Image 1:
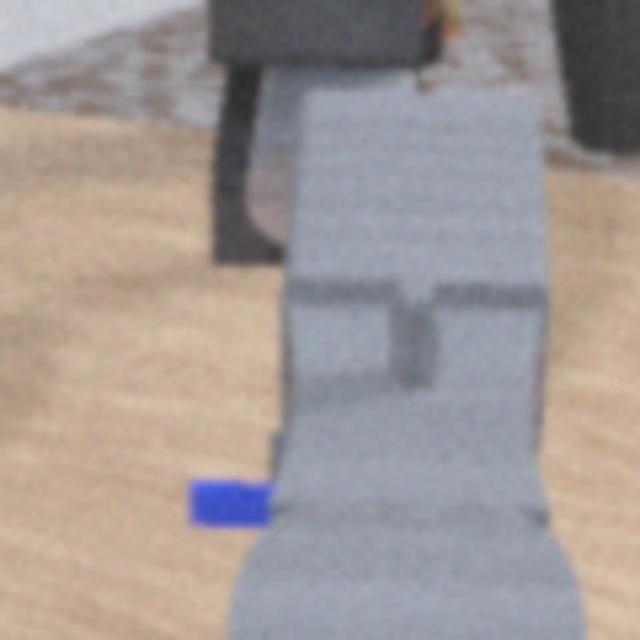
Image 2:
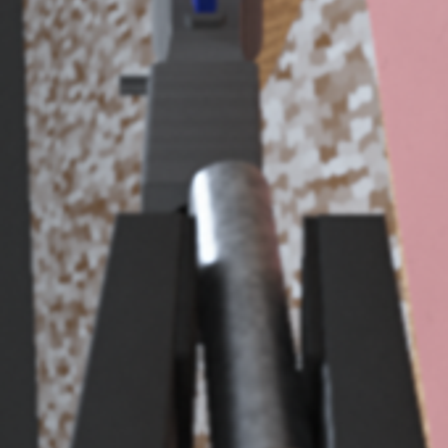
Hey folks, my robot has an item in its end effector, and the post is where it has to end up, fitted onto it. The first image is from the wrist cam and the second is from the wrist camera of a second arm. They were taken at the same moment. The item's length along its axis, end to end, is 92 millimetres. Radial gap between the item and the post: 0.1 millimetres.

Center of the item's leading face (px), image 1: [418, 172]
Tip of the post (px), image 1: [328, 197]
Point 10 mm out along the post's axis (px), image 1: [321, 274]
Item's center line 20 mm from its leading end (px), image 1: [413, 356]
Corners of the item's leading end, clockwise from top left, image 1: [300, 86], [542, 93], [533, 256], [299, 249]
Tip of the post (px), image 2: [230, 205]
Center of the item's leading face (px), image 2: [202, 244]
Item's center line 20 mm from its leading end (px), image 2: [204, 124]
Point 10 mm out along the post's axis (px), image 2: [222, 142]
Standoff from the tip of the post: 1.3 mm
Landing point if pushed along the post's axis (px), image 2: [203, 253]
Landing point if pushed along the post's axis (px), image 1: [419, 163]
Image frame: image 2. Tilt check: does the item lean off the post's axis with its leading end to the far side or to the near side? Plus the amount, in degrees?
0.5° to the near side
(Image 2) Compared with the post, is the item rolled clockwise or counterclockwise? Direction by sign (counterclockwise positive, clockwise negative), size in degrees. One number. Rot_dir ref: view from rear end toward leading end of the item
0.0
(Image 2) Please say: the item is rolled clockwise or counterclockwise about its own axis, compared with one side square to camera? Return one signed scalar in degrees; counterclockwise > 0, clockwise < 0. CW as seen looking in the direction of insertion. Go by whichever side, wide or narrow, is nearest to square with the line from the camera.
-1.2
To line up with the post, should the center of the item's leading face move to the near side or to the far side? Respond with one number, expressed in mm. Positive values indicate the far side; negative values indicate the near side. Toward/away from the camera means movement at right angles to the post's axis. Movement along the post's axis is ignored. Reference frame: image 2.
-5.7
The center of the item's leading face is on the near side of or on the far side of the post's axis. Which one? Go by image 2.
Far side
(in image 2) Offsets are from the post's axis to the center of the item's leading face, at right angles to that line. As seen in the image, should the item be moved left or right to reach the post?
Right
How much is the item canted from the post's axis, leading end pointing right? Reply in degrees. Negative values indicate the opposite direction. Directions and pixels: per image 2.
-4.4
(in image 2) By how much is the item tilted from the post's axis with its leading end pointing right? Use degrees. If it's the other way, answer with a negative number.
-4.4
